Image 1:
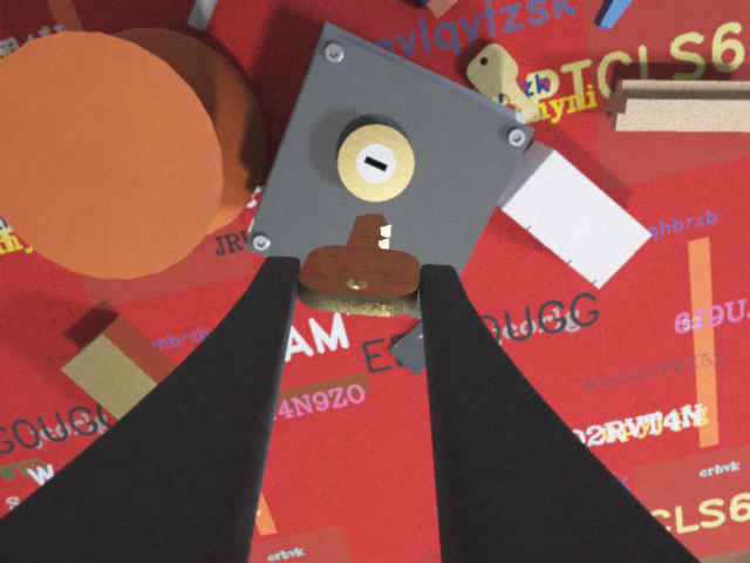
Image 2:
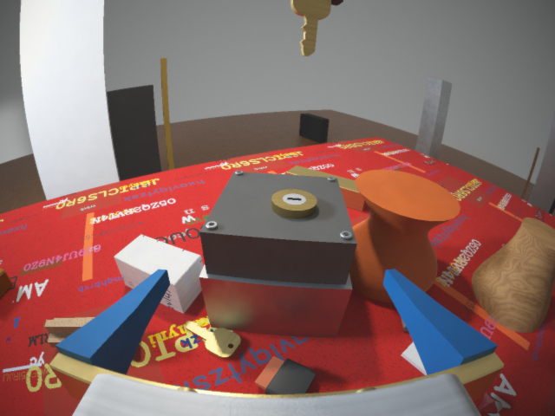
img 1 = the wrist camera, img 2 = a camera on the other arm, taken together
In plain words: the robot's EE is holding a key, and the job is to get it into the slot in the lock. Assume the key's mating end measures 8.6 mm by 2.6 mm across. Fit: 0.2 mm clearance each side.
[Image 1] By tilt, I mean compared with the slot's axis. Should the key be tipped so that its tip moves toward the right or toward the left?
Its tip should move toward the left.
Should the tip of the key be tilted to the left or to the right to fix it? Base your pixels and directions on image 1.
The tip should be tilted to the left.
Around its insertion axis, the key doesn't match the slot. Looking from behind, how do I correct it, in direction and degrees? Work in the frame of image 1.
Clockwise by 20.3°
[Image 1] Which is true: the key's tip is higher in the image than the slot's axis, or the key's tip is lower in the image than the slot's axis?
Higher
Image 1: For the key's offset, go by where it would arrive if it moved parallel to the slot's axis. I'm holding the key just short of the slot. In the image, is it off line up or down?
up
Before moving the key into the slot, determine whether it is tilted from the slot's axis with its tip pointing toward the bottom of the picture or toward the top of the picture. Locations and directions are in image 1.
Up
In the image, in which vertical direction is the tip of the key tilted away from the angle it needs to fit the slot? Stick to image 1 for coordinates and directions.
Up
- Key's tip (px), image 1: (375, 219)
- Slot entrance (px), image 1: (375, 163)
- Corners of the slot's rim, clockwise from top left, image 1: (366, 155), (388, 164), (385, 172), (363, 162)
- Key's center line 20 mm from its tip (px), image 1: (367, 250)
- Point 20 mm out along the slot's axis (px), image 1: (376, 173)
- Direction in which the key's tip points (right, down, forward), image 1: [0.09, -0.42, 0.90]
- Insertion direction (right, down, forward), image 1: [-0.01, -0.35, 0.94]
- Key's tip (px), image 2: (305, 55)
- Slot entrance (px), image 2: (294, 199)
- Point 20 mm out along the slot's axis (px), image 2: (296, 169)
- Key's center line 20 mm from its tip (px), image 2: (309, 21)
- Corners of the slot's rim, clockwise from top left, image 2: (287, 197), (301, 198), (301, 200), (287, 199)
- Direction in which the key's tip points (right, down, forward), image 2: [-0.10, 0.92, 0.37]
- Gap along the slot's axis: 85.1 mm
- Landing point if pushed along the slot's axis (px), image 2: (296, 199)
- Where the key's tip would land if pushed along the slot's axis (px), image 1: (374, 161)
